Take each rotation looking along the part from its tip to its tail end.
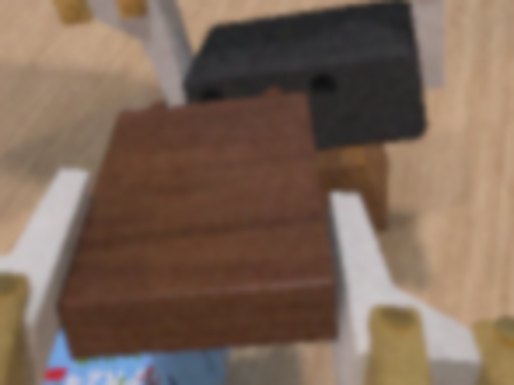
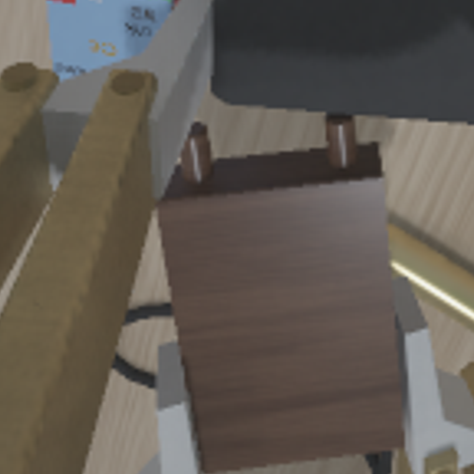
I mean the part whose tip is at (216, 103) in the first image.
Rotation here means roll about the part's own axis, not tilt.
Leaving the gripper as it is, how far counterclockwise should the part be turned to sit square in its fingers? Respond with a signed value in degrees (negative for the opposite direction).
12
